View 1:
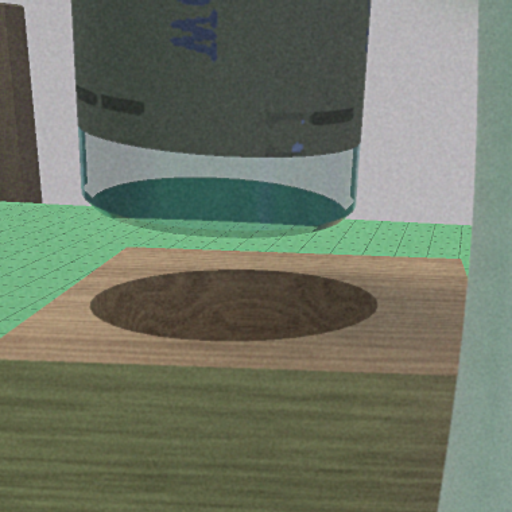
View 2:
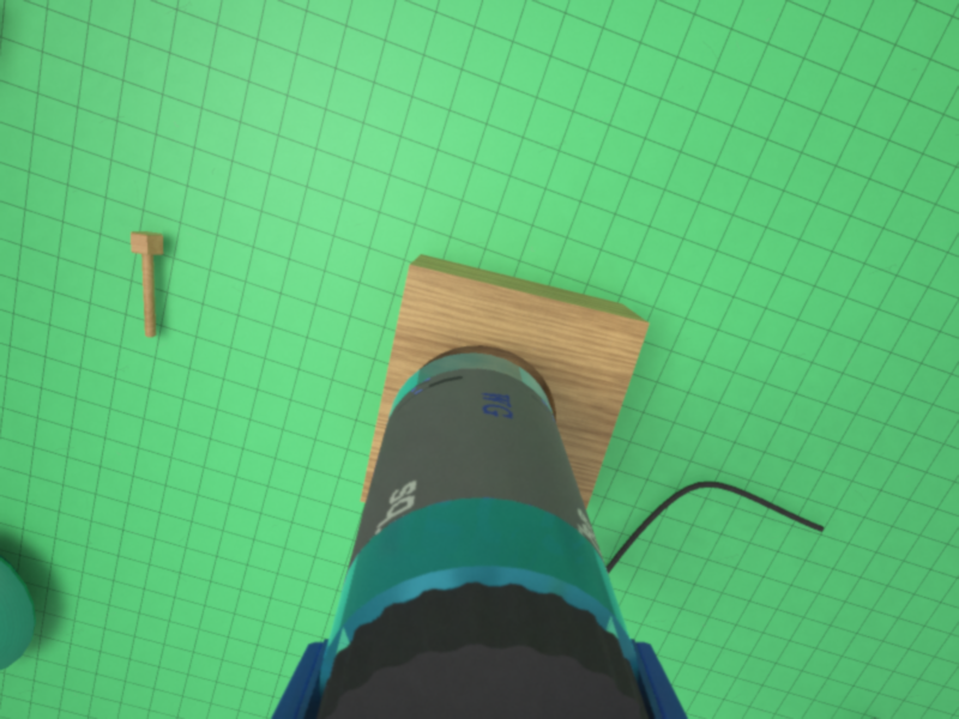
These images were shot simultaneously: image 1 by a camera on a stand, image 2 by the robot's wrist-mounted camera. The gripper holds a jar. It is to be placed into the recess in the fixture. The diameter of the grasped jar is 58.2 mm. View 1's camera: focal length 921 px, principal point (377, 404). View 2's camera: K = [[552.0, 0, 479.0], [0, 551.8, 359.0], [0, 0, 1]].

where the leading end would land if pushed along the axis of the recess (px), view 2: (471, 407)
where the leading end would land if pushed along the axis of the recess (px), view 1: (224, 294)
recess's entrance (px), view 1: (237, 300)
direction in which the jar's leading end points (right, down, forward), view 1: [-0.08, 0.90, 0.42]
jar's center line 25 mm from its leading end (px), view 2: (472, 465)
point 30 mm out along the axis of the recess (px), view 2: (477, 455)
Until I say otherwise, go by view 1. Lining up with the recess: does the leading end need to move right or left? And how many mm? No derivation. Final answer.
2.8 mm right
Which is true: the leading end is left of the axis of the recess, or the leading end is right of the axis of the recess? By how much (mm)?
2.8 mm left
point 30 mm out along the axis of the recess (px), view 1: (234, 160)
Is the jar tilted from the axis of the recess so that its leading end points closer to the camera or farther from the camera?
farther
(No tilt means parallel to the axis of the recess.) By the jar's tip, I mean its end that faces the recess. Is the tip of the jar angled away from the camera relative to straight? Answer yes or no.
yes
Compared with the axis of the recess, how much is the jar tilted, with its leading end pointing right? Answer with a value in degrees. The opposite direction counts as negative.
-2
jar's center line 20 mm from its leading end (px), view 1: (223, 108)
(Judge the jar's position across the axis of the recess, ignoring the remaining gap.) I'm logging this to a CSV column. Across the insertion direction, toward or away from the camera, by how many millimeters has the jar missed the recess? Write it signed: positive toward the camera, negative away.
-5.8
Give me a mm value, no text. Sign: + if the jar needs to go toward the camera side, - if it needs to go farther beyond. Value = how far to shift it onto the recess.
5.8
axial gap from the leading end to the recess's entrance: 20.0 mm
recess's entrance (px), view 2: (477, 421)
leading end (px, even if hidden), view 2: (470, 427)
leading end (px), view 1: (222, 204)
